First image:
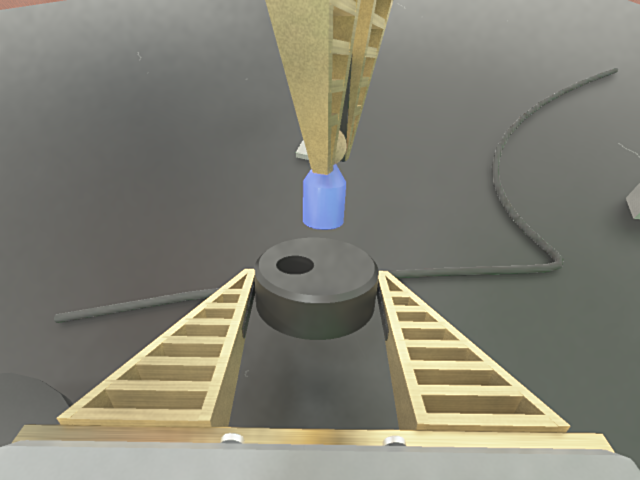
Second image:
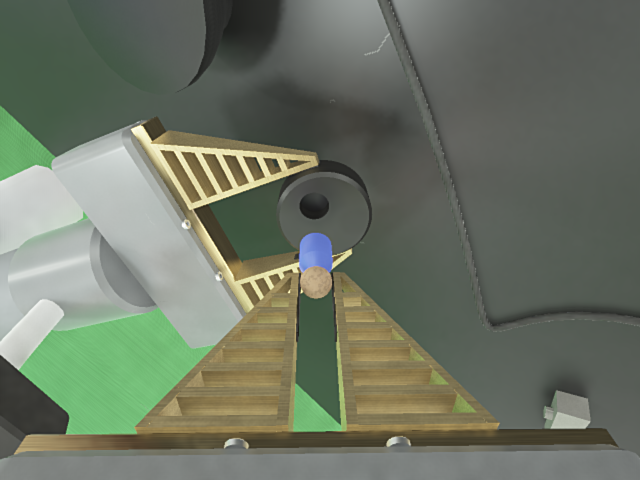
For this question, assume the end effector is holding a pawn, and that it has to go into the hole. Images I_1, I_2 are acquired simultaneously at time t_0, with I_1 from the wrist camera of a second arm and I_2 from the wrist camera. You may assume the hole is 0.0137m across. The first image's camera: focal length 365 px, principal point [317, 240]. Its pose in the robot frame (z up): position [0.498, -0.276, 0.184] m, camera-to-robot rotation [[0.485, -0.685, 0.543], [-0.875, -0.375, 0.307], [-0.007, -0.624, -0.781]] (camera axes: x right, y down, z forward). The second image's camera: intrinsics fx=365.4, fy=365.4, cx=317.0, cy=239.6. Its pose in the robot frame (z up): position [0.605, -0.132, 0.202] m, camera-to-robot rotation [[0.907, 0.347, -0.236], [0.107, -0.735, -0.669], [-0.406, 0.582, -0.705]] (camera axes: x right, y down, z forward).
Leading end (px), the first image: [323, 222]
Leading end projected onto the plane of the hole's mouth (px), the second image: [315, 224]
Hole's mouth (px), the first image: [295, 264]

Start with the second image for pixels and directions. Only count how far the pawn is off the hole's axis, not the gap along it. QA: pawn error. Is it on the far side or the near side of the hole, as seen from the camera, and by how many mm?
Far side, 9.7 mm

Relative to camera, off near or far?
Far
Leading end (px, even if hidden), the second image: [315, 245]
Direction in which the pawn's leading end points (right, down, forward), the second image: [-0.01, -0.54, 0.84]
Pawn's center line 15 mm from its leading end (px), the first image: [325, 177]
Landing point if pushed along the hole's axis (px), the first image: [321, 269]
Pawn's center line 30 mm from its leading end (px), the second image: [316, 291]
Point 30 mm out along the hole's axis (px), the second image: [314, 241]
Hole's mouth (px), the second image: [314, 206]
